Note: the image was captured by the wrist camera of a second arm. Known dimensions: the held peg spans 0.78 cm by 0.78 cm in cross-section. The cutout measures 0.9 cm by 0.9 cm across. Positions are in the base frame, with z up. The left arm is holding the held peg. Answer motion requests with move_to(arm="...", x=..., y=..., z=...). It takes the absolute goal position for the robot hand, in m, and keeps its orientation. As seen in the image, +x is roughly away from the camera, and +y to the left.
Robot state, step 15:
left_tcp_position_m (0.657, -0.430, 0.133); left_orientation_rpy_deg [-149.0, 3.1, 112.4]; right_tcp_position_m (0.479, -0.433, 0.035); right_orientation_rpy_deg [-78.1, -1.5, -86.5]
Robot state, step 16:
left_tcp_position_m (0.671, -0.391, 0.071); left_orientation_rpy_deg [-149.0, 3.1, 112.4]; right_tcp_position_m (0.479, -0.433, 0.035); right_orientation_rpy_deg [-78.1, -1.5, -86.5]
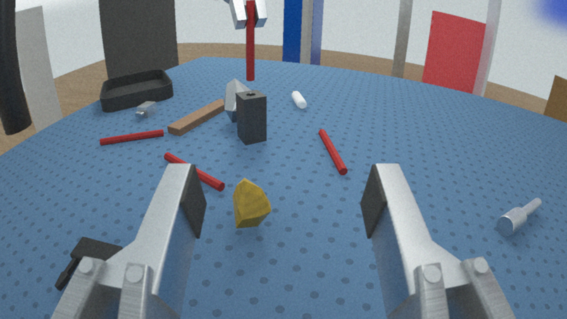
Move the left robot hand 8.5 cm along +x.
move_to(arm="left", x=0.756, y=-0.391, z=0.071)
